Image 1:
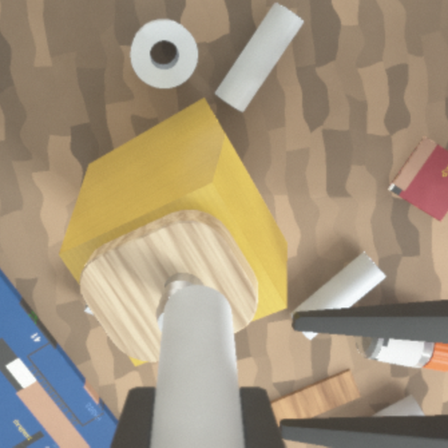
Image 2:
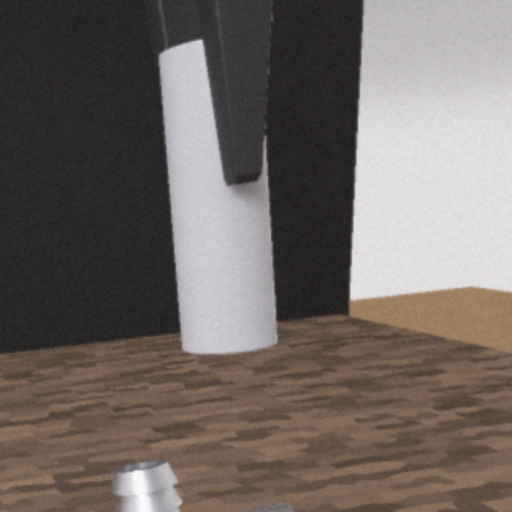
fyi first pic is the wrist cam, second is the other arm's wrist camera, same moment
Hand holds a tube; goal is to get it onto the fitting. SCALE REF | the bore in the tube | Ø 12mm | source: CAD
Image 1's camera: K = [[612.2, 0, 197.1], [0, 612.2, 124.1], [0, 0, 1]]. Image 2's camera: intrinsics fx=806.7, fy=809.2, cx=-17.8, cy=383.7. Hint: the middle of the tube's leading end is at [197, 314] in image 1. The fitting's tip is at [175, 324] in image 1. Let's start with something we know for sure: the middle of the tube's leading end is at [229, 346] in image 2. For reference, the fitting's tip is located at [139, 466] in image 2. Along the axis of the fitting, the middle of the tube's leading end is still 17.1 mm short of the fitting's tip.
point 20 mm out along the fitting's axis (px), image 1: [159, 382]
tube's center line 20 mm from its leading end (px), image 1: [197, 375]
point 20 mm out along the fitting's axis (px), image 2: [116, 351]
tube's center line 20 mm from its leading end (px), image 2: [220, 220]
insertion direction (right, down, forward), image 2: [0.21, 0.98, 0.04]
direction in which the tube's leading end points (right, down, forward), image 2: [0.12, 0.98, 0.17]
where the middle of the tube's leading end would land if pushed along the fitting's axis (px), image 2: [250, 450]
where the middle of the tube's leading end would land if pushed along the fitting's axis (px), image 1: [207, 271]
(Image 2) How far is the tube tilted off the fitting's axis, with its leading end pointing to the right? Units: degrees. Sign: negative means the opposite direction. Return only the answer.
-7
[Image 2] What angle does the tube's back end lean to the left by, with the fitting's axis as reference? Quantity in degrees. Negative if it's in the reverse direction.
-7
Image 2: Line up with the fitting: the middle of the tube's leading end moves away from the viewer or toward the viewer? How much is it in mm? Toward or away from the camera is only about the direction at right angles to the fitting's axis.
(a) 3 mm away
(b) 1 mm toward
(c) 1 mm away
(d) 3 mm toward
a
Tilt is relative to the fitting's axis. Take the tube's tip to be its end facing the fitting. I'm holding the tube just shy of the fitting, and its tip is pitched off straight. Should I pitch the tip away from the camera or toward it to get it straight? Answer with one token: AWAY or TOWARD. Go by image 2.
TOWARD
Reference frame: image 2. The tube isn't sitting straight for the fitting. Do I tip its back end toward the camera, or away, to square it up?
Away
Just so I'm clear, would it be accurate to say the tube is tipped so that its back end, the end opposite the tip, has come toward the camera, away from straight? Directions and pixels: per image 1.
Yes
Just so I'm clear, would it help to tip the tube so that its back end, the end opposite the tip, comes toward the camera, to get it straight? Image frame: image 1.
No
